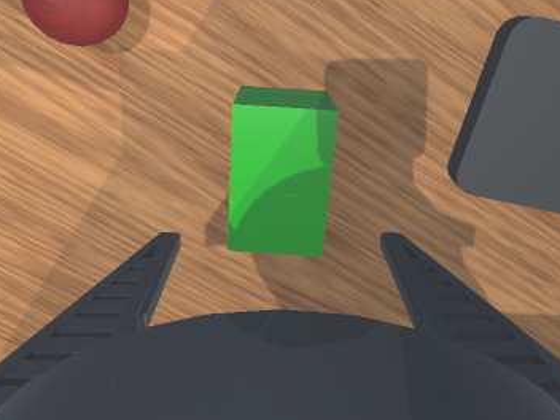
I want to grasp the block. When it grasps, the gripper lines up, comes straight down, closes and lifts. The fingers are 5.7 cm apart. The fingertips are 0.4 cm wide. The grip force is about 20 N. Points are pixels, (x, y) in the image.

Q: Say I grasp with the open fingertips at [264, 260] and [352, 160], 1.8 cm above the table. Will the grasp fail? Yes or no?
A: Yes
